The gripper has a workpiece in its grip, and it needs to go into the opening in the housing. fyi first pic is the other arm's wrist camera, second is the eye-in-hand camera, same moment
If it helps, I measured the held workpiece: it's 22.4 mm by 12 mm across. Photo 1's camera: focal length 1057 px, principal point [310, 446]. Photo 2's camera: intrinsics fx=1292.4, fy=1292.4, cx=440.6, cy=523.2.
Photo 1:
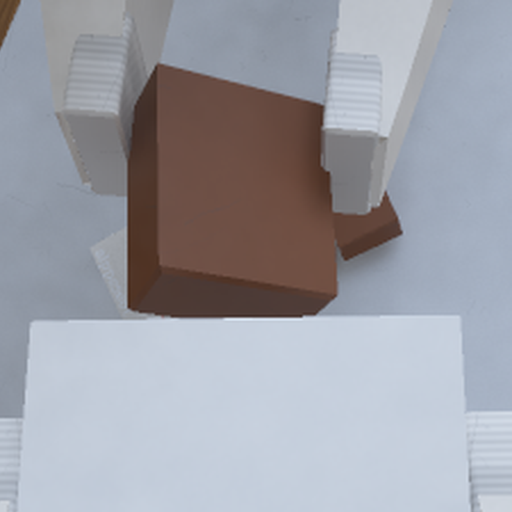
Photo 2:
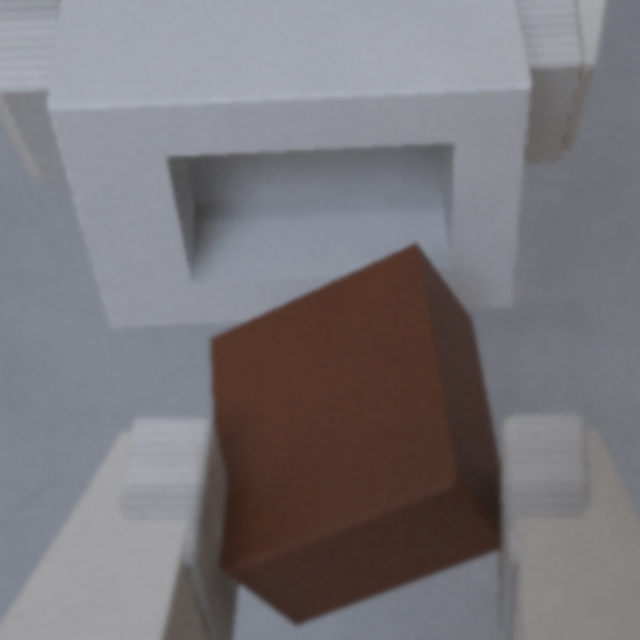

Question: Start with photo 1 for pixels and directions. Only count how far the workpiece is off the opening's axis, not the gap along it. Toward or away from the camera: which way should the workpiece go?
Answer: Toward the camera
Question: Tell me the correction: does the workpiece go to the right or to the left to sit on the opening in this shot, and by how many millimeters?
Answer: To the right, 1.3 millimeters
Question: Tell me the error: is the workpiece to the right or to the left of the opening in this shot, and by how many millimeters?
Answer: To the left, 1.3 millimeters
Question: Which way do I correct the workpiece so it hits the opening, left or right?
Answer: right
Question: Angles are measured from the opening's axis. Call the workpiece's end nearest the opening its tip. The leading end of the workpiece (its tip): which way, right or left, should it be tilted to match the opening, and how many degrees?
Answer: Left, 2.5°
